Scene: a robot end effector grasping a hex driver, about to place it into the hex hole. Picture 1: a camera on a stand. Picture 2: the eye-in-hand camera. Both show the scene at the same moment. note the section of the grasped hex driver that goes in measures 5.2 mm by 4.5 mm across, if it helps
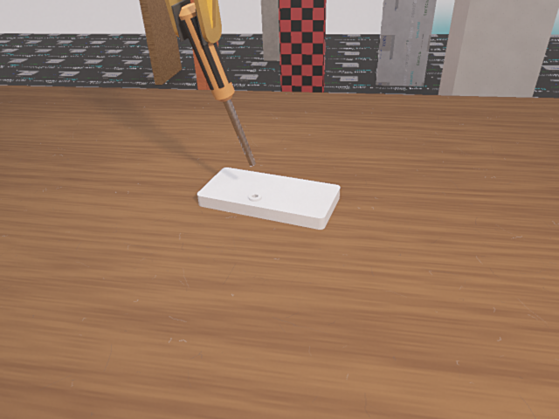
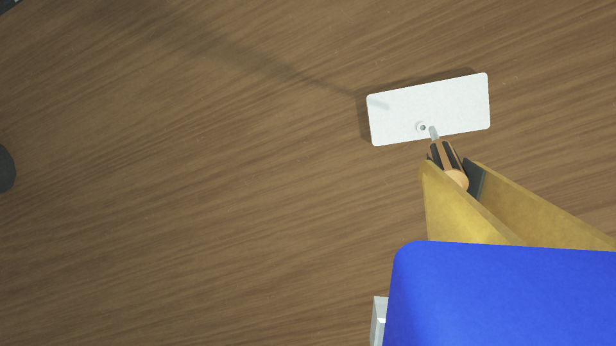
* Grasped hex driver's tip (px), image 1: (252, 164)
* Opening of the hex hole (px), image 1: (255, 195)
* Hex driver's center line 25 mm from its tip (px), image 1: (240, 134)
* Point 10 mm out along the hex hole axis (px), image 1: (254, 184)
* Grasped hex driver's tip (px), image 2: (431, 128)
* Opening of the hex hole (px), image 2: (422, 127)
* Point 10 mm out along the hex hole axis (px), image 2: (425, 127)
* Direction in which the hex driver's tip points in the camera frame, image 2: [0.32, -0.38, 0.87]
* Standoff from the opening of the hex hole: 26 mm
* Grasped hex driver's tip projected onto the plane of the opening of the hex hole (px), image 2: (422, 127)
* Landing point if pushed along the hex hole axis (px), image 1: (255, 195)
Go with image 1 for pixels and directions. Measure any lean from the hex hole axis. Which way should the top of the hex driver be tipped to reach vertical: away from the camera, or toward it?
away
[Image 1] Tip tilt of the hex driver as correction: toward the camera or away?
As correction, the tip should be tilted 4° toward the camera.
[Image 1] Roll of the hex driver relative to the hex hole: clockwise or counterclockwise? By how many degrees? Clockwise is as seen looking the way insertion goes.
Hard to tell from this view: probably between 28° clockwise and 13° counterclockwise. A closer look or another angle would help.
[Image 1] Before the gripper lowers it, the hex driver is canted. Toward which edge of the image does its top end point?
Left
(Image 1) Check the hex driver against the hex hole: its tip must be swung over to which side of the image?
Left
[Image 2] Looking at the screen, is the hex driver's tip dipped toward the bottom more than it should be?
No
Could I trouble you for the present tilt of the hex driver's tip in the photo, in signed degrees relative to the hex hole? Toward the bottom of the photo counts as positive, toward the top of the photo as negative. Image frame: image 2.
-12°
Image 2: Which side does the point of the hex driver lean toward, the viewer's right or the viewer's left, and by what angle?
The viewer's right, 10°
